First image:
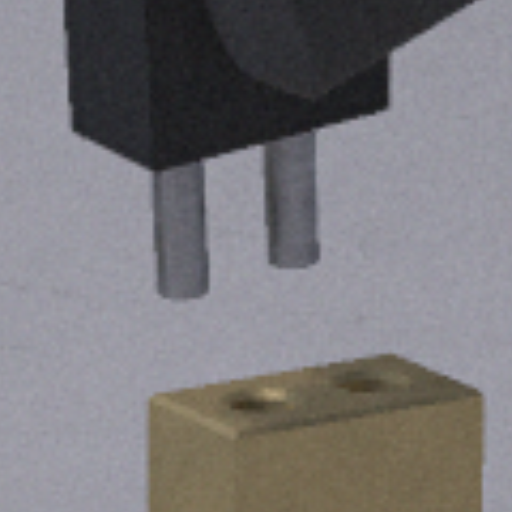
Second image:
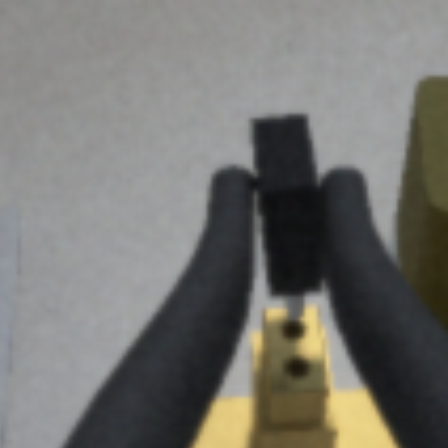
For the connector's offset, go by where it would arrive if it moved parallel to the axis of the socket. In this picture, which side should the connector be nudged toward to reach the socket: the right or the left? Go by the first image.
It should be nudged toward the right.
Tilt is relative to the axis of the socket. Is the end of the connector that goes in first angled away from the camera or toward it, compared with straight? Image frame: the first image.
away
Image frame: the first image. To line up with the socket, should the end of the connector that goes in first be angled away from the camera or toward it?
toward
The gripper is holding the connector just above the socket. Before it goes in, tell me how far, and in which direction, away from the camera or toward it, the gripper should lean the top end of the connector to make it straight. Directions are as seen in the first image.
6 degrees, away from the camera
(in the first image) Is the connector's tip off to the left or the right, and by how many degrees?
The right, 3°
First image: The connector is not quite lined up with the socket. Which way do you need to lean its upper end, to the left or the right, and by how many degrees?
To the right, 3°
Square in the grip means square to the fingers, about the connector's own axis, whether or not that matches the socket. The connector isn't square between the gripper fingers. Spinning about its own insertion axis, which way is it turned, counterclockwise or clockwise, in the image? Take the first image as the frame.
counterclockwise
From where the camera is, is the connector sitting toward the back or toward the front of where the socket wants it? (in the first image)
front
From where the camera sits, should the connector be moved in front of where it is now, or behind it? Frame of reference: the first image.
behind
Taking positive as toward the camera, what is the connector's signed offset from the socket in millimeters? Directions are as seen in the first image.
+3.2 mm
